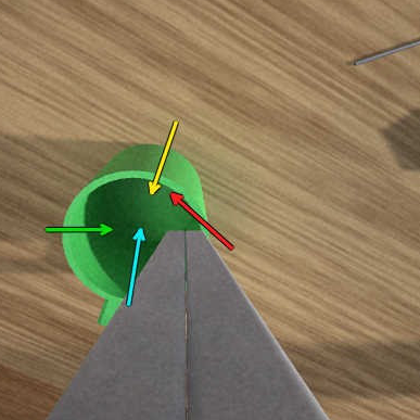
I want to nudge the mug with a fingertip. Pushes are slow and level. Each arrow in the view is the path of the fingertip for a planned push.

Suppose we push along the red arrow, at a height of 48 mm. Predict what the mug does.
It slides, and turns counterclockwise by about 40° (seen from above).
